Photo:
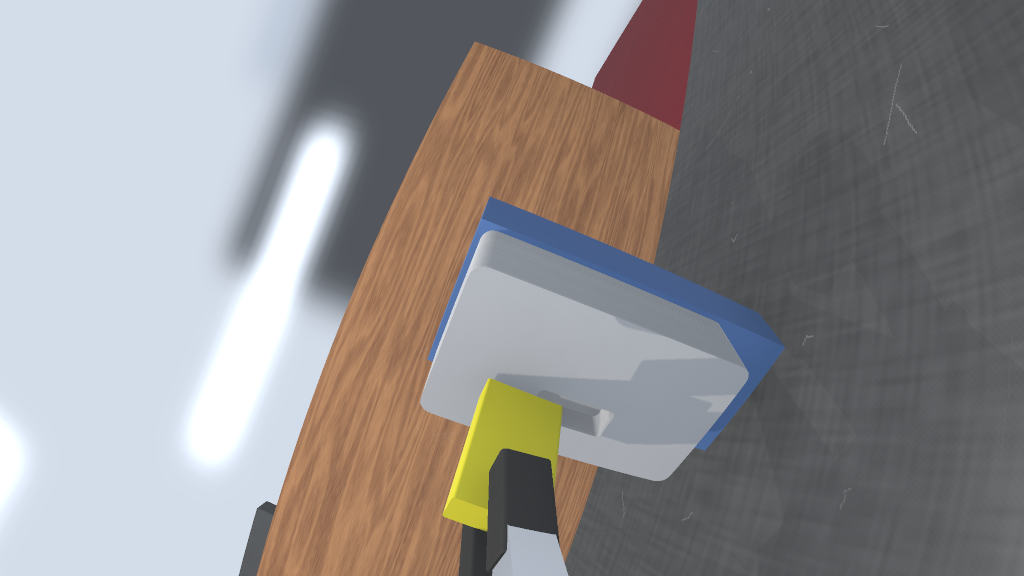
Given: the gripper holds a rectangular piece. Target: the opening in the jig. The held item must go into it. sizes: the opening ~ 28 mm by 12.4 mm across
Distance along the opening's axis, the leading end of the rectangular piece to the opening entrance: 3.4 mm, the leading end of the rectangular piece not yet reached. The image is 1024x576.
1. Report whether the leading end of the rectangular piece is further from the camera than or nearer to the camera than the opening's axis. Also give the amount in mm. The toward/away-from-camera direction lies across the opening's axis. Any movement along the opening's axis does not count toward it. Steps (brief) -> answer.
Tip at [520, 402], opening at [571, 414]
Gap along the axis ≈ 3.4 mm
Pushed straight in, it lands at [521, 396]
Its miss has a component of 19.3 px nearer to the camera
Scale that way ≈ 2.27 px/mm
Offset = 19.3 / 2.27 = 8.5 mm
Answer: 8.5 mm nearer
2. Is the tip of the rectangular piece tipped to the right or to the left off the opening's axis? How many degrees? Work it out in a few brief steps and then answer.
Tip at [520, 402]
10 mm back along its center line: [516, 424]
If it were straight, that would be at [519, 423]
The difference has a component of 3.2 px to the left
At about 3.26 px/mm, that's 3.2 / 3.26 = 1.0 mm
Its rear end leans asin(1.0 / 10) = 6° that way, so its tip points to the right
Answer: 6° right
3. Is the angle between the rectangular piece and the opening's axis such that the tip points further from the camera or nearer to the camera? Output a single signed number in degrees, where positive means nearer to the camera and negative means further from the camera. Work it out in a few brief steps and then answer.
Tip at [520, 402]
10 mm back along its center line: [516, 424]
If it were straight, that would be at [519, 423]
The difference has a component of 0.7 px further from the camera
At about 2.38 px/mm, that's 0.7 / 2.38 = 0.3 mm
Its rear end leans asin(0.3 / 10) = 2° that way, so its tip points nearer to the camera
Answer: +2
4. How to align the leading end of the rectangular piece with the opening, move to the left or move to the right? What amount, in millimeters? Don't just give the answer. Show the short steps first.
Tip at [520, 402], opening at [571, 414]
Gap along the axis ≈ 3.4 mm
Pushed straight in, it lands at [521, 396]
Its miss has a component of 50.0 px to the left
Scale that way ≈ 3.0 px/mm
Offset = 50.0 / 3.0 = 16.7 mm
Answer: 16.7 mm right
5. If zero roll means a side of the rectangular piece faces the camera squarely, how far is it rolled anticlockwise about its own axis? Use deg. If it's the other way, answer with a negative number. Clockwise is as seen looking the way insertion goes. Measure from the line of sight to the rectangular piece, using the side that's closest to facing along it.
-14
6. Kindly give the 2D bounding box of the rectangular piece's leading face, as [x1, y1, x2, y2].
[478, 377, 563, 426]
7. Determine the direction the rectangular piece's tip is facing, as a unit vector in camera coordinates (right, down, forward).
[0.16, -0.47, 0.87]
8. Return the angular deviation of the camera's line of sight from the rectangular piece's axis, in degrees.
43
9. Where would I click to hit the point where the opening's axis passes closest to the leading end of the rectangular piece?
[571, 421]
